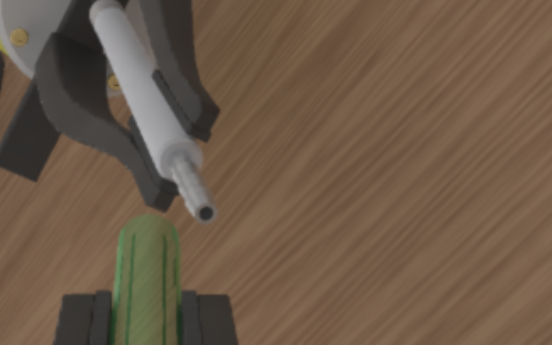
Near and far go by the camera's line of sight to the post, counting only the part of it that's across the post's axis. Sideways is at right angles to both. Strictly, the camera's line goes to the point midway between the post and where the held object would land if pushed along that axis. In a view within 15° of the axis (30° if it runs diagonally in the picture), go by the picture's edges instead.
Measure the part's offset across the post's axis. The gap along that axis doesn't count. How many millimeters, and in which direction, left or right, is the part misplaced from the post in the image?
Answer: 9.4 mm, left
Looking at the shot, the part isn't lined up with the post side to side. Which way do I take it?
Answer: Right
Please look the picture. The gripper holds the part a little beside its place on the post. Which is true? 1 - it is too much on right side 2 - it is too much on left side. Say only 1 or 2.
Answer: 2
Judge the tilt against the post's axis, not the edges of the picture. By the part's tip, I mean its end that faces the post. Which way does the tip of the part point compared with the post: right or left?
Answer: Right
